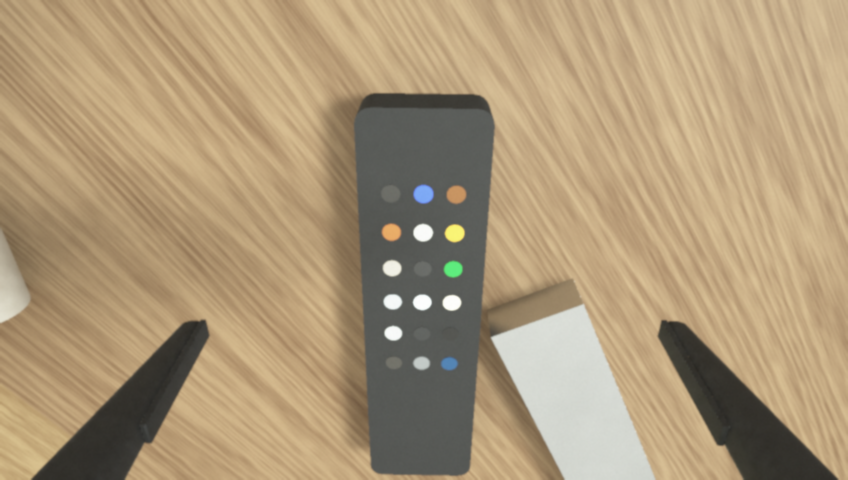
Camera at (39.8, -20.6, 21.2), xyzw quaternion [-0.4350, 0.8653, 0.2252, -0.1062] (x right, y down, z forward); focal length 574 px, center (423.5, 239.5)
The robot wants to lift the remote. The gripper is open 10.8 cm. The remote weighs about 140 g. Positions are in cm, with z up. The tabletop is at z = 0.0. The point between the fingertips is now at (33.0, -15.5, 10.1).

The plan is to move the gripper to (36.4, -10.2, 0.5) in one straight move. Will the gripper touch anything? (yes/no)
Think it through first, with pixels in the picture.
Path of the gripper's tip: (432, 327) to (271, 185)
Height above the table: 10.1 cm to 0.5 cm
After 9.9 cm, a finger hits the remote at (435, 204).
Answer: yes
